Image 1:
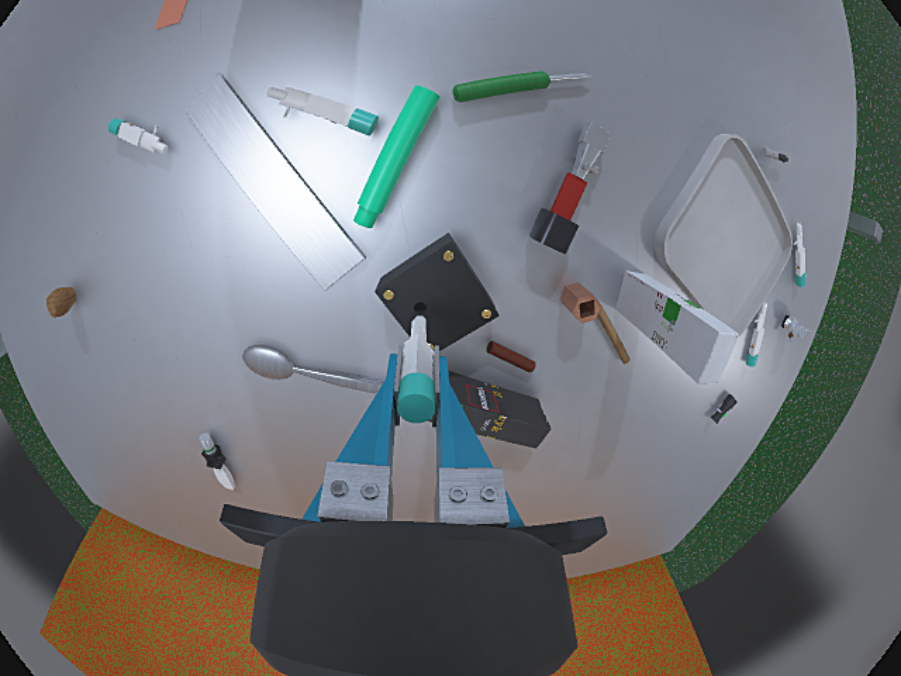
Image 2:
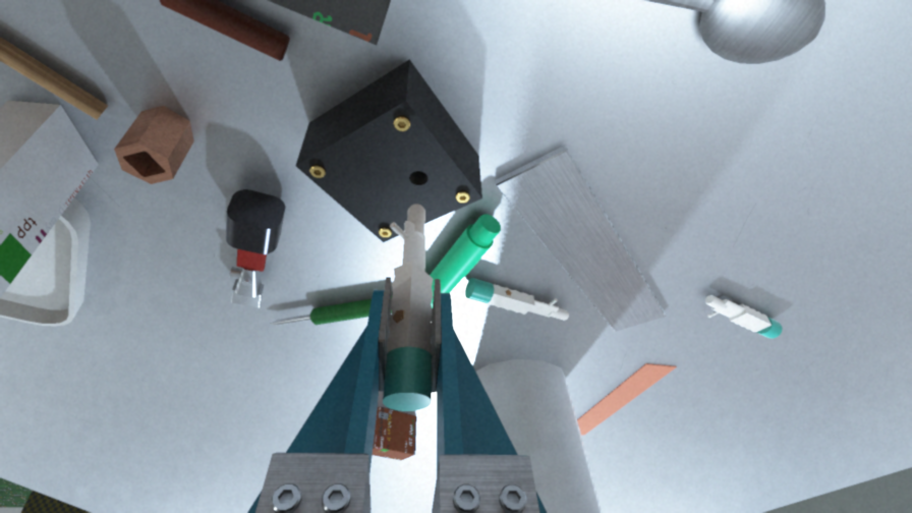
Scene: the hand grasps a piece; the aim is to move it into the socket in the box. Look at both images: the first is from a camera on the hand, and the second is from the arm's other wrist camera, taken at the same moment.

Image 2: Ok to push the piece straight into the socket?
Yes. It's lined up and straight, so guide it straight in.
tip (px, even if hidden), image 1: (420, 320)
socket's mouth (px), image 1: (420, 308)
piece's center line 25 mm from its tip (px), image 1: (418, 345)
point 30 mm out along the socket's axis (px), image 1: (419, 333)
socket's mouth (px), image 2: (418, 178)
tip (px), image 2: (416, 209)
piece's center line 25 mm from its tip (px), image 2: (413, 267)
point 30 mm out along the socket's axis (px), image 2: (415, 240)
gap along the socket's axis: 15.6 mm
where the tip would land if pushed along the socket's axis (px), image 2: (418, 178)
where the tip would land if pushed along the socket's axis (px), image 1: (420, 308)
